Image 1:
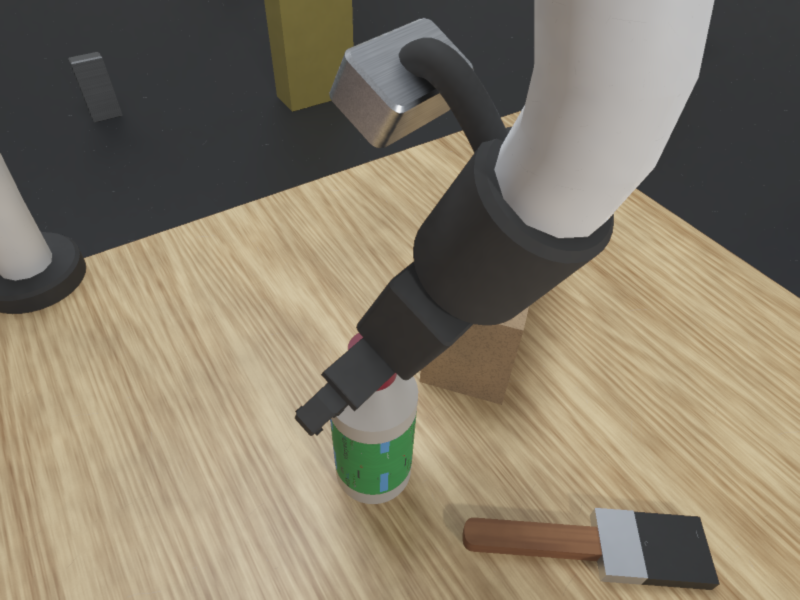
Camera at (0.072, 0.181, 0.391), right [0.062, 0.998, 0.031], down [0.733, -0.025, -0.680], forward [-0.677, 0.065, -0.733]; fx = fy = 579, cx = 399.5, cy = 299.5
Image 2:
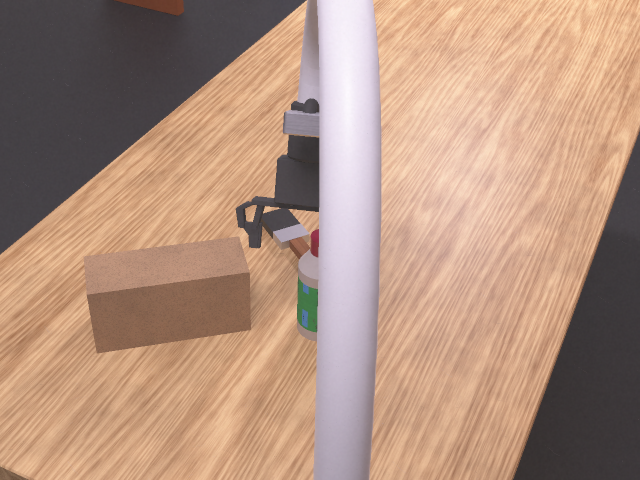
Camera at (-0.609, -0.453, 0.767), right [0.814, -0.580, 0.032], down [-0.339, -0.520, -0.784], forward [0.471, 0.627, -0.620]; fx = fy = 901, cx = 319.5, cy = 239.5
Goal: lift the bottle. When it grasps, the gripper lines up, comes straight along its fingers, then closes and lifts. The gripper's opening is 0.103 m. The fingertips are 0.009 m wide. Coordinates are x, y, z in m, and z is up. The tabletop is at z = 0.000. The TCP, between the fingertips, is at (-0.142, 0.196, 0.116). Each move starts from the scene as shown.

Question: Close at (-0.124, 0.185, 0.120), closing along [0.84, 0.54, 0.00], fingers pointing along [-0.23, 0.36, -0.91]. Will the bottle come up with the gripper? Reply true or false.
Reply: true

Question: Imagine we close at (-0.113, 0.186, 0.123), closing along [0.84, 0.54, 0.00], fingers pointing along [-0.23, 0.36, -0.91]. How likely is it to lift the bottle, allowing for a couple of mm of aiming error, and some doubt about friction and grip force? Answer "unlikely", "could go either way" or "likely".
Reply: likely

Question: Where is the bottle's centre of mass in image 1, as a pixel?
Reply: (373, 425)

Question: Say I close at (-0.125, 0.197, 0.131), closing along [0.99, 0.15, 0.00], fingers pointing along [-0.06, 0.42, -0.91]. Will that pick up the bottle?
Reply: Yes

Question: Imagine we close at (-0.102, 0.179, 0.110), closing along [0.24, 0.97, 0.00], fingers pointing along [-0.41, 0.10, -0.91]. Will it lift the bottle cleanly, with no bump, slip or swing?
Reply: No.

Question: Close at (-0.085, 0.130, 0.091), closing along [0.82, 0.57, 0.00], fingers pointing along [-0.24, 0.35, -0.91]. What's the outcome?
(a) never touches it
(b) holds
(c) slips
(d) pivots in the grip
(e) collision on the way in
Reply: a

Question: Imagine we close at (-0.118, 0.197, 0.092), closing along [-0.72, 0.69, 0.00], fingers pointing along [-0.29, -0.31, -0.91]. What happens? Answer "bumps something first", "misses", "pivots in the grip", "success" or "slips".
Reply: success

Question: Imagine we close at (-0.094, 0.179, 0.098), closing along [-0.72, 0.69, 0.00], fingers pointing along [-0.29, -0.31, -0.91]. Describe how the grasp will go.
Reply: It slips out as the fingers close.

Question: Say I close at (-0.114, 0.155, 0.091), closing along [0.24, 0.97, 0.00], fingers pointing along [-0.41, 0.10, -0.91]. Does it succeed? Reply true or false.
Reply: false

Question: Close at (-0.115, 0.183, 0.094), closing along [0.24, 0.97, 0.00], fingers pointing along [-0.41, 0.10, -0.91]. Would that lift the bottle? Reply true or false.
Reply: true
